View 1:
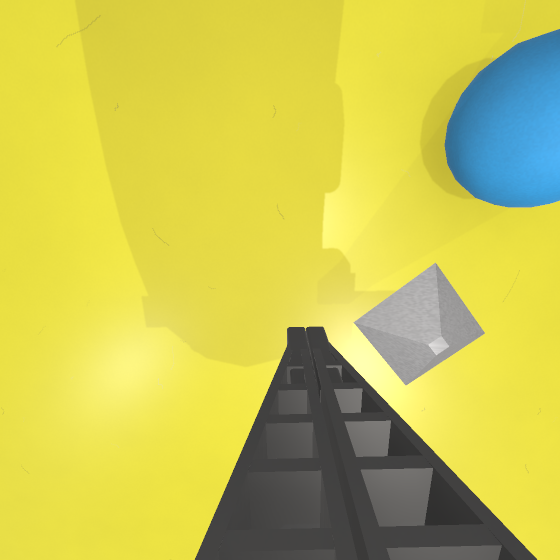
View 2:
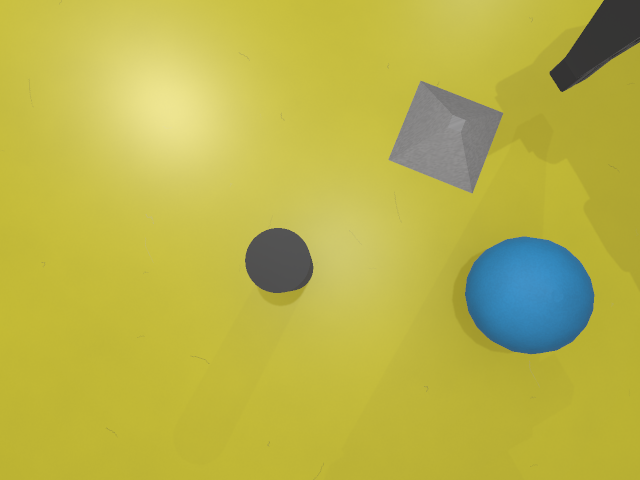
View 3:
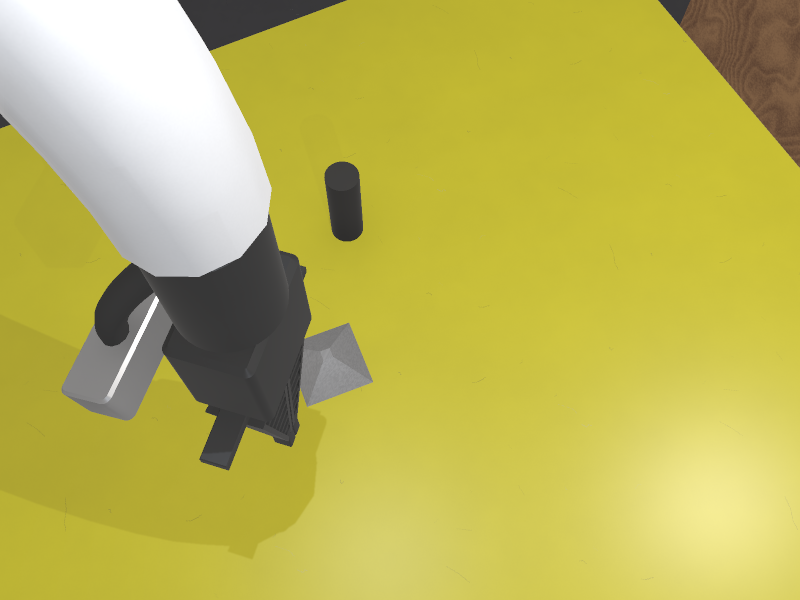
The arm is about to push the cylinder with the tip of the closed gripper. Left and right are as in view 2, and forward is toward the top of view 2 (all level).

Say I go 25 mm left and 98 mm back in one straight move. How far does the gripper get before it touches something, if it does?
About 70 mm
